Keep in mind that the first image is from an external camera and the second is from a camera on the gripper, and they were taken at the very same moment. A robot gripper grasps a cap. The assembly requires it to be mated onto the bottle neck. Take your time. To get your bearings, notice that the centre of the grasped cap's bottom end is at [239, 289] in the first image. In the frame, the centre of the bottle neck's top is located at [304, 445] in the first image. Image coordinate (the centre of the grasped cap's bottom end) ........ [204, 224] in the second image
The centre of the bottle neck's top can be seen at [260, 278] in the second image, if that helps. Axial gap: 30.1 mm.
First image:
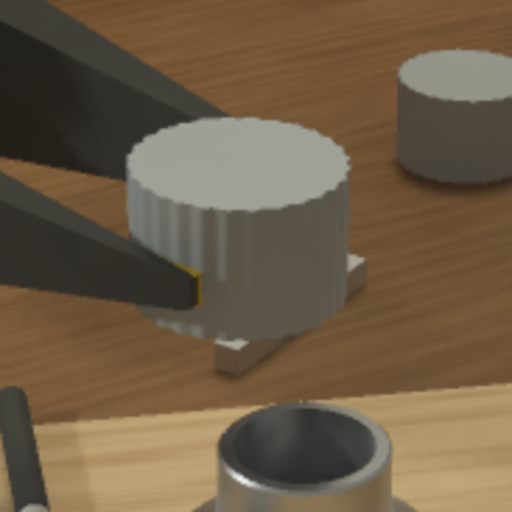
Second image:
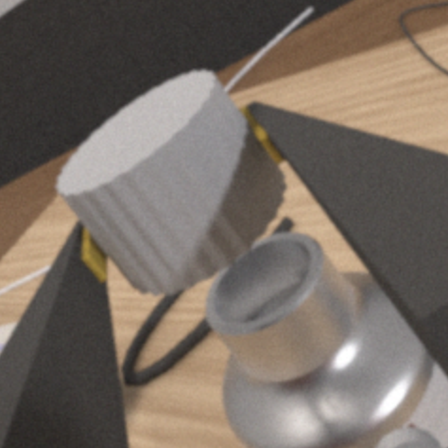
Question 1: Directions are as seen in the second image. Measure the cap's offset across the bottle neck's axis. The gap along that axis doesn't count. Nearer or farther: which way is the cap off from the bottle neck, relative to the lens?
Nearer
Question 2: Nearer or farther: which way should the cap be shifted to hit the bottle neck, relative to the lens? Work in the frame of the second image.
Farther
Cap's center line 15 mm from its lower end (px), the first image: [239, 222]
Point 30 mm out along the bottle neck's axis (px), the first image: [305, 316]
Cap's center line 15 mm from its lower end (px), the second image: [167, 174]
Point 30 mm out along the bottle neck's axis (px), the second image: [197, 192]
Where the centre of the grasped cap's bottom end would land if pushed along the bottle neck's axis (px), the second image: [274, 319]
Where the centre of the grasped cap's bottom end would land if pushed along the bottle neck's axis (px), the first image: [240, 416]
